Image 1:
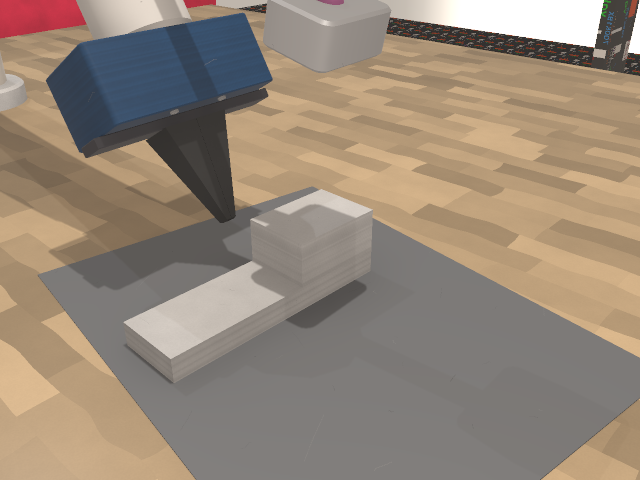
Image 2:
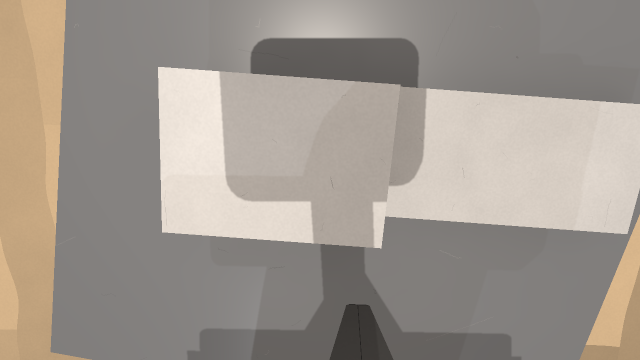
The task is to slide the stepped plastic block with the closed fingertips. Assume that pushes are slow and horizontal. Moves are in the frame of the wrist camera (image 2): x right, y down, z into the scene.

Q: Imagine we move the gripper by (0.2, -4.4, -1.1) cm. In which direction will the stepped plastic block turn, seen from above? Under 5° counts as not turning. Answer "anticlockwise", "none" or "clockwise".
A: none
